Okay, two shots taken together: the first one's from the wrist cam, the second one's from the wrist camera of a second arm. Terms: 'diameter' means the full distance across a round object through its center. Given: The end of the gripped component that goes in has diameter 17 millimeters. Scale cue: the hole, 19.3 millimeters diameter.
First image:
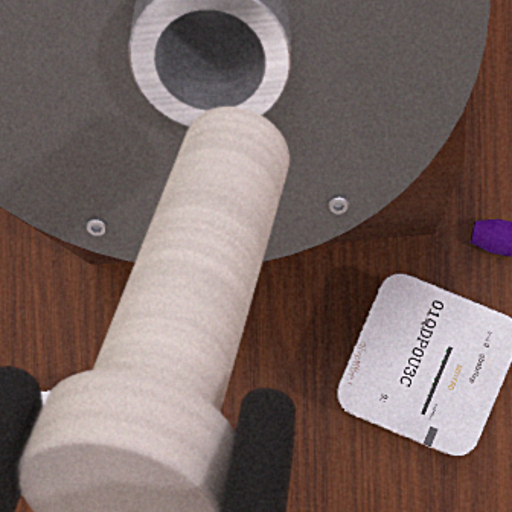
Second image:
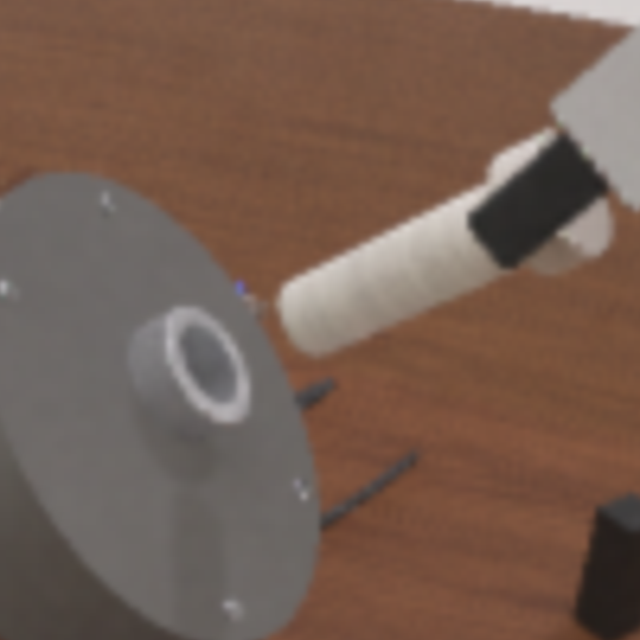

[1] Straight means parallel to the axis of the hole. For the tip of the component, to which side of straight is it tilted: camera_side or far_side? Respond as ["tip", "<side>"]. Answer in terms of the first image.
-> ["tip", "camera_side"]
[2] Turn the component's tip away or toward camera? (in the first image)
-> away
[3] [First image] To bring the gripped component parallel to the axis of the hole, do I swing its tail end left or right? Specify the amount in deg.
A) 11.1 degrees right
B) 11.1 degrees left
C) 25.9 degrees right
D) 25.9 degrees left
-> A
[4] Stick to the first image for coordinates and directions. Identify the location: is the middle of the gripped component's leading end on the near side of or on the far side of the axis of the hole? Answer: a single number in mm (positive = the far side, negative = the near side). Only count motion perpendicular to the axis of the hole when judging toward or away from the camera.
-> 2
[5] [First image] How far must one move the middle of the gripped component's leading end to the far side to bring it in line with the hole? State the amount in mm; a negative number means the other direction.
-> -2
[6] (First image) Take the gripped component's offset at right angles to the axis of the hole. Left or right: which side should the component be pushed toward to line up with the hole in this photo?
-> left
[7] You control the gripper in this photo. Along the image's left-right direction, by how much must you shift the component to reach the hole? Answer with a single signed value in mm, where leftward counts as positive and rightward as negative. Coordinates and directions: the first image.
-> +5 mm
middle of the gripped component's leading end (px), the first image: x=237, y=153
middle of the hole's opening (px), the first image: x=210, y=62
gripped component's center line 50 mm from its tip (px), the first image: x=158, y=386
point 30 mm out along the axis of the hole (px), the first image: x=205, y=168
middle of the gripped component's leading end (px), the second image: x=308, y=318
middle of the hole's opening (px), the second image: x=209, y=363
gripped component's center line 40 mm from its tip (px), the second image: x=455, y=248
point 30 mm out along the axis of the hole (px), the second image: x=321, y=304
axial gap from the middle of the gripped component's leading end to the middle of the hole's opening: 23 mm
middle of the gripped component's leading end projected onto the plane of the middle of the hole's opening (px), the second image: x=222, y=363
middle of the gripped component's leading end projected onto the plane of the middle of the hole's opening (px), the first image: x=238, y=72
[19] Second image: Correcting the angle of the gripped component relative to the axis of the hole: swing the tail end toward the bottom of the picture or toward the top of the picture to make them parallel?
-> up
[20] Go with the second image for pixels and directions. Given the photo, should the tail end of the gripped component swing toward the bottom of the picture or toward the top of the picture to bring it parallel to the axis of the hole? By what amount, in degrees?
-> up, 2.0 degrees
